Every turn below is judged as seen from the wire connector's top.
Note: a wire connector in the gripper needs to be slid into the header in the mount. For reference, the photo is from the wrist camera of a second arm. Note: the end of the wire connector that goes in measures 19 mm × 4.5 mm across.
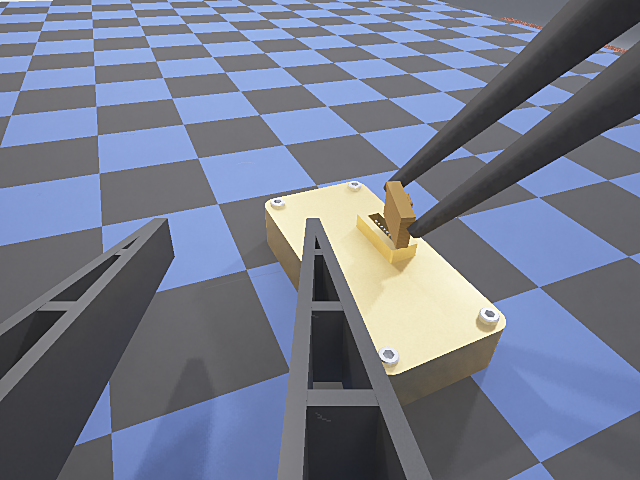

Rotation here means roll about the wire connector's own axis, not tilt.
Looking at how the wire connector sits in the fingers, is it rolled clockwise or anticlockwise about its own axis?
clockwise
